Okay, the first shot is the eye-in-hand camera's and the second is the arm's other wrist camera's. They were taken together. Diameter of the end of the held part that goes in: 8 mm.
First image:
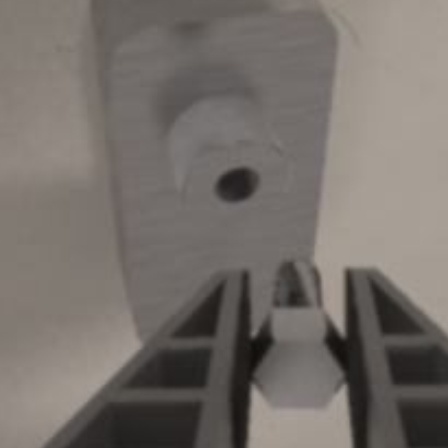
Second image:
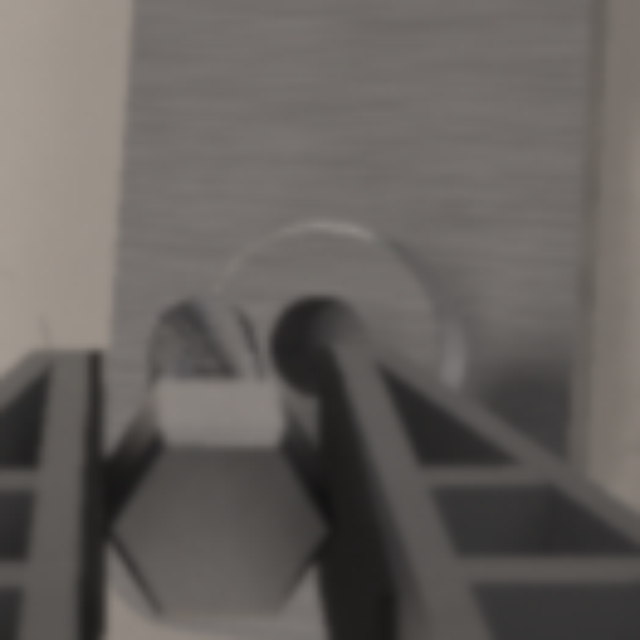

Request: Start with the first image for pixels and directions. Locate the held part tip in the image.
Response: (296, 276)
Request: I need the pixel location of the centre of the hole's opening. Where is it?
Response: (237, 185)
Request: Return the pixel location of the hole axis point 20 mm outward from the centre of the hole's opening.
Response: (268, 265)
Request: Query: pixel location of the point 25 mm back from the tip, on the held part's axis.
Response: (298, 360)
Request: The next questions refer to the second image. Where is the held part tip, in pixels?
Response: (201, 343)
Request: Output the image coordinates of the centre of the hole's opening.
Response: (319, 346)
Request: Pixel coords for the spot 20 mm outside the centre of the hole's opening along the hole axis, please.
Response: (264, 346)
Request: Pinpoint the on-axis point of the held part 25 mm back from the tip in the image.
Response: (217, 501)
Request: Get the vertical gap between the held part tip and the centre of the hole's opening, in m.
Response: 0.0237 m
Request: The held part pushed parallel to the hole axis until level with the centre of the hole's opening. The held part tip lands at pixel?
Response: (274, 343)
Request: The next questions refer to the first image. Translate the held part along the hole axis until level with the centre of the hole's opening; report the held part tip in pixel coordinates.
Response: (257, 181)
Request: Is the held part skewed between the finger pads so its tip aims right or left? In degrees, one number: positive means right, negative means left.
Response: 0
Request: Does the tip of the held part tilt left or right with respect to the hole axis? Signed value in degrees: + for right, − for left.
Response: +10
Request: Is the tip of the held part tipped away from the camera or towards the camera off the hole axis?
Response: Away
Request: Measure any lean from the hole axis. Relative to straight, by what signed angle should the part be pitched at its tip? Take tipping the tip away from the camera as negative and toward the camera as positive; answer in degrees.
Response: +26°
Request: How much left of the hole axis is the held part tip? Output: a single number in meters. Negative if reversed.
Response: -0.0036
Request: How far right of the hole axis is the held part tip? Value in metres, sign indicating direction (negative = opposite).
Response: +0.0036
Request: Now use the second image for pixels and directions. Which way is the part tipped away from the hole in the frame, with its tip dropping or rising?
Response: rising
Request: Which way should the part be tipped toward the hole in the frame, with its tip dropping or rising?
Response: dropping
